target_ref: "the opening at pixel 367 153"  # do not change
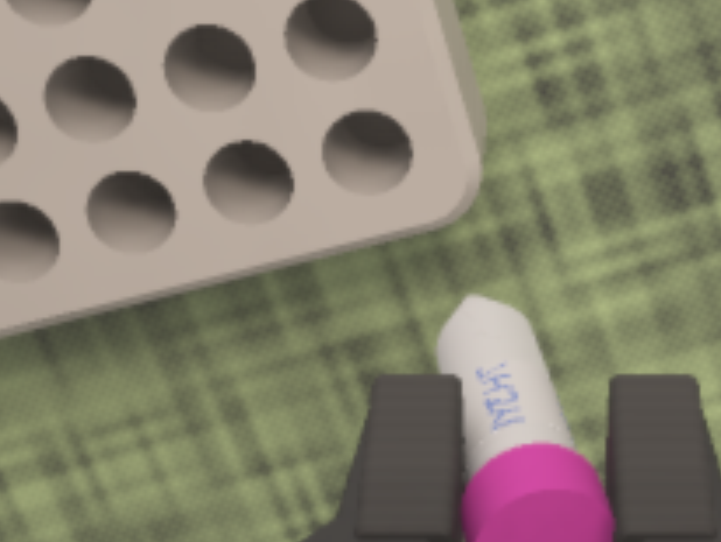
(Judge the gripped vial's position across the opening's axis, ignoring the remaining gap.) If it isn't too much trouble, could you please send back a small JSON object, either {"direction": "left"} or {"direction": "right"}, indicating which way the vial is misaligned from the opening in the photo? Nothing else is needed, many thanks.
{"direction": "right"}

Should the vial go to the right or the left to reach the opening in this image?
The left

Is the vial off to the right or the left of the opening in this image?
The right

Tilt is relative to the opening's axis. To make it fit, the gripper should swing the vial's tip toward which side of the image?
Right
